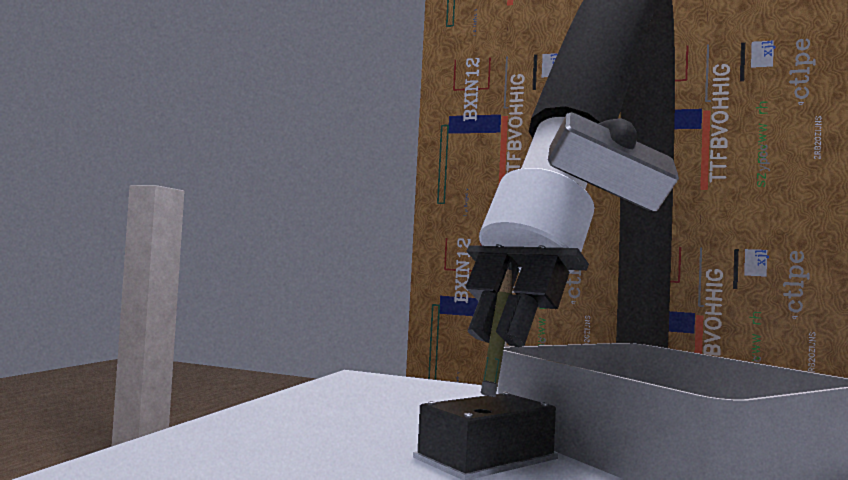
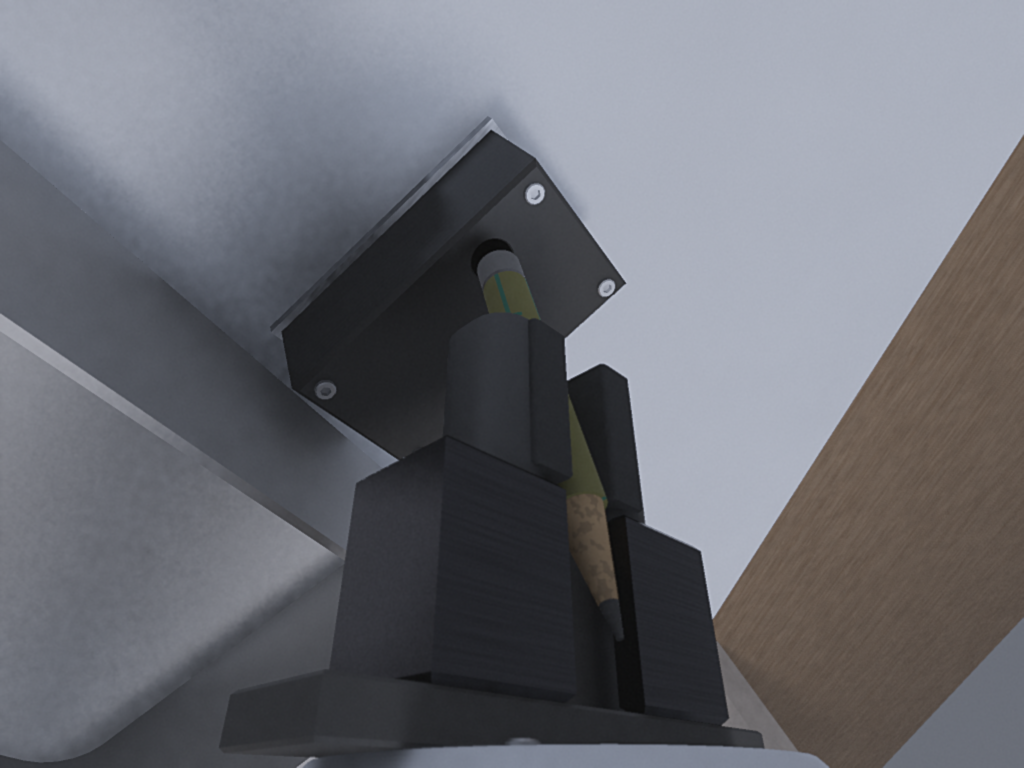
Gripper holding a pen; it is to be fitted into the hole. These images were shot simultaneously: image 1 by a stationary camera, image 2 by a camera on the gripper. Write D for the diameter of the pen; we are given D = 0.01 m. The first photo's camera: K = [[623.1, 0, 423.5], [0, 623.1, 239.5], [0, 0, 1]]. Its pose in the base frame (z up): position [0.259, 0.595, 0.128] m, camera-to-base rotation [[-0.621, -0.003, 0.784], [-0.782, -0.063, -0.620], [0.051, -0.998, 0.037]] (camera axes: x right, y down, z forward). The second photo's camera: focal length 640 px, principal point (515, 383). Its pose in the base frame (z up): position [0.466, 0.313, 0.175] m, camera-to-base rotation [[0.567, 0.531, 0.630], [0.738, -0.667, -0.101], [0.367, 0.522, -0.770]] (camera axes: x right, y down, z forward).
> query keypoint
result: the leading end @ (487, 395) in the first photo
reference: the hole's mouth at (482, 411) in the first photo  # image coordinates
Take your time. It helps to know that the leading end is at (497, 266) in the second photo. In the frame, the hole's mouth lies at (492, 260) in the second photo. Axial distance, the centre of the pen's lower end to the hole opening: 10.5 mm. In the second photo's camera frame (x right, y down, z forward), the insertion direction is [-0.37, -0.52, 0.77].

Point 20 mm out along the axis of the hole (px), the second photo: (523, 294)
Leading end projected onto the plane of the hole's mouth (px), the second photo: (482, 249)
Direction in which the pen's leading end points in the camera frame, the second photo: [-0.21, -0.71, 0.67]
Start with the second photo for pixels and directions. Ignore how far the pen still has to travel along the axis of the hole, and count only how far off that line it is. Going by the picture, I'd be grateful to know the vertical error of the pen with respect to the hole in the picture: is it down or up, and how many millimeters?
Up, 3.3 mm
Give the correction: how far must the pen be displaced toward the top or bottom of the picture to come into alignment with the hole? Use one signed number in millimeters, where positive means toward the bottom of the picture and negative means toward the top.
+3.3 mm
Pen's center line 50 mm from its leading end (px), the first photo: (501, 318)
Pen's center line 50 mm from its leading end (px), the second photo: (551, 430)
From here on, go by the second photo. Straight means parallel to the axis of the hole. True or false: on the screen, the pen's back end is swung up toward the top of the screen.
False
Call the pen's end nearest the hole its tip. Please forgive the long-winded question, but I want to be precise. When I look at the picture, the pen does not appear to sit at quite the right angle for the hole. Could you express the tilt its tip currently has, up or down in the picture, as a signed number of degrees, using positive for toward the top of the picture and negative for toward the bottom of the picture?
+12.3°
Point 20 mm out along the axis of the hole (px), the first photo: (484, 379)
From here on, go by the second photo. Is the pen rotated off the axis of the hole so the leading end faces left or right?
Right
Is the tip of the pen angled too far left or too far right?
Too far right
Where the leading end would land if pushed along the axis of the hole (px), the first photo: (487, 412)
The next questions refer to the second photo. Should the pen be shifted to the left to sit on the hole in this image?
No
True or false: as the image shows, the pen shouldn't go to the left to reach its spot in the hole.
True
